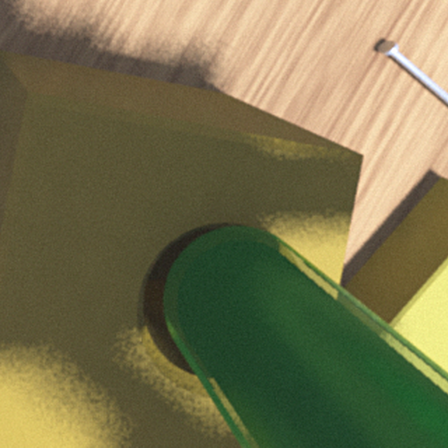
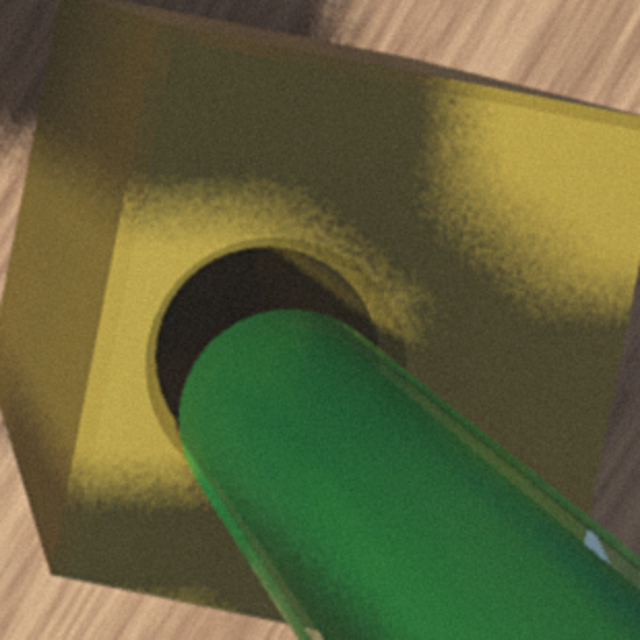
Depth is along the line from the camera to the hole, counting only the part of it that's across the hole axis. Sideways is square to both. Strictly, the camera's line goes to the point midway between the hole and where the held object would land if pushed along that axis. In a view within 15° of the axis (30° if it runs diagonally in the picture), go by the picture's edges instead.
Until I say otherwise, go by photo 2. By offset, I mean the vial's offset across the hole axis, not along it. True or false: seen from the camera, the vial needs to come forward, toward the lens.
True
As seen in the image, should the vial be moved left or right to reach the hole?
Right
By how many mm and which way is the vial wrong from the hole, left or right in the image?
3.0 mm left
